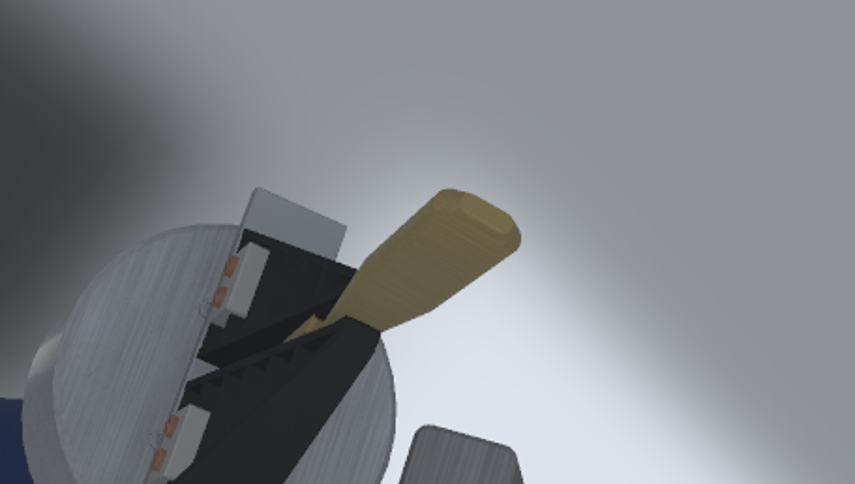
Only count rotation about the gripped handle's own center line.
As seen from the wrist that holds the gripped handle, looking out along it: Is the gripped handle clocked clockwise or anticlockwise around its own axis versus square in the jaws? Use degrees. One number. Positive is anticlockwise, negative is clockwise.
8

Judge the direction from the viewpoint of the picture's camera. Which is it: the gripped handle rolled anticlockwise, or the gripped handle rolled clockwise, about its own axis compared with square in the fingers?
Clockwise

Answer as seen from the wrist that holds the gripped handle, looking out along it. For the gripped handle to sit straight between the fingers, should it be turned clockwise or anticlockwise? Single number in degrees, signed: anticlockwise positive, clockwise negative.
-8

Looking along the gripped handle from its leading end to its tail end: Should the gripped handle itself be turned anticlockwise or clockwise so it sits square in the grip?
Anticlockwise
